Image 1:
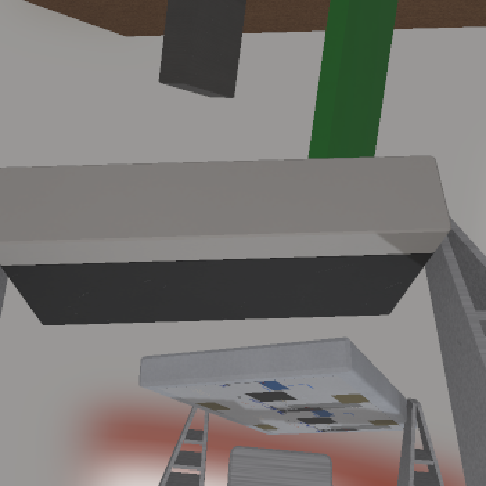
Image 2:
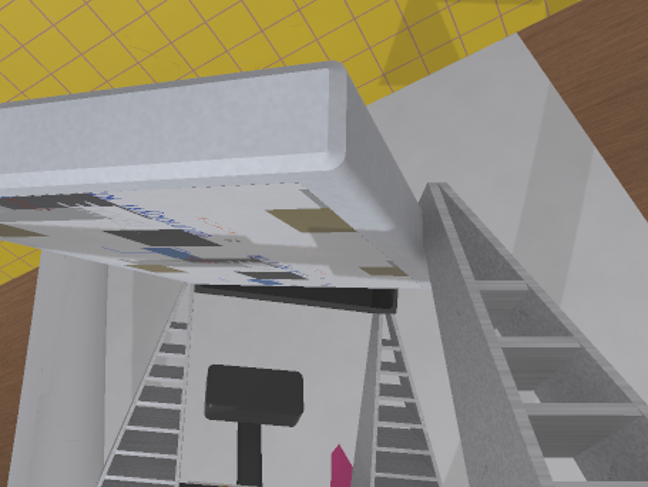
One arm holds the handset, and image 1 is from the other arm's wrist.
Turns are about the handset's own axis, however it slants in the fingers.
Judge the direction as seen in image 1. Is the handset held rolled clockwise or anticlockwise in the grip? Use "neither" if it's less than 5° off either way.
neither
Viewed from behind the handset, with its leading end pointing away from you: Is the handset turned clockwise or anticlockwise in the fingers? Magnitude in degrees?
4° clockwise
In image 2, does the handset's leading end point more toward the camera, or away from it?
away
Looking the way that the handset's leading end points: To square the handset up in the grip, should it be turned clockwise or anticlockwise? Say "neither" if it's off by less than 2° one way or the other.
anticlockwise
